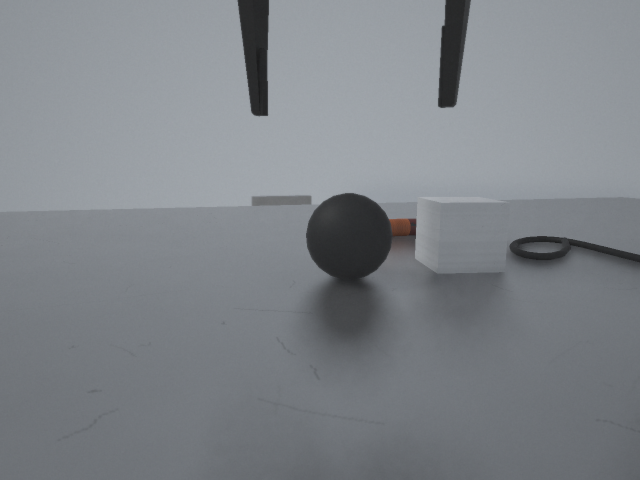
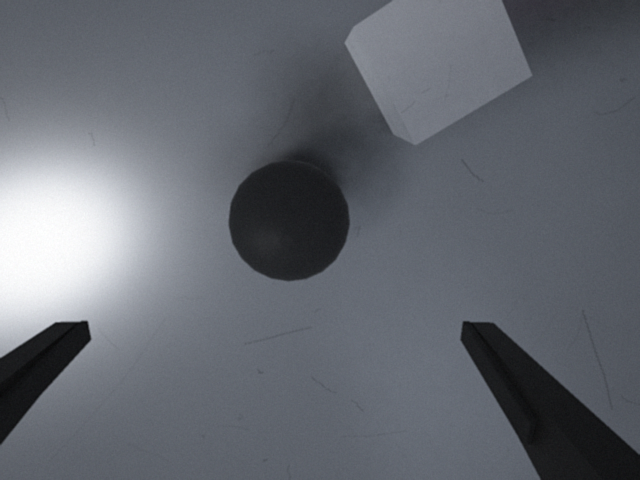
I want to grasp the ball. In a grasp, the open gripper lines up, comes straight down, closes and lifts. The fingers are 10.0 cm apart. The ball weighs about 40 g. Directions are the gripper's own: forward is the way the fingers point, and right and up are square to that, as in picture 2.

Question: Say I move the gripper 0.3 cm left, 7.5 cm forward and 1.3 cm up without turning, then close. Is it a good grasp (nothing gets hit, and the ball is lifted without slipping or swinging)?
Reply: Yes

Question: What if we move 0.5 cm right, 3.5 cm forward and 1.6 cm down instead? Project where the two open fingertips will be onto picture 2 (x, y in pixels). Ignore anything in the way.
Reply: [161, 316] and [436, 316]

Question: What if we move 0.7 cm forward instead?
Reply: [102, 316] and [452, 317]

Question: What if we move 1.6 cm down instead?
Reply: [100, 378] and [454, 378]

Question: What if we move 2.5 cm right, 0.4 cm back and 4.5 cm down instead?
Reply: [195, 469] and [529, 467]

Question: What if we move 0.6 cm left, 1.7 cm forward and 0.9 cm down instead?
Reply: [103, 325] and [421, 325]

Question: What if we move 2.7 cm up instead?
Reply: [71, 233] and [473, 235]

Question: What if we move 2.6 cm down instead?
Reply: [107, 407] and [451, 407]

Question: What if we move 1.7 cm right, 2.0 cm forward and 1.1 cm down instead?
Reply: [180, 324] and [487, 324]
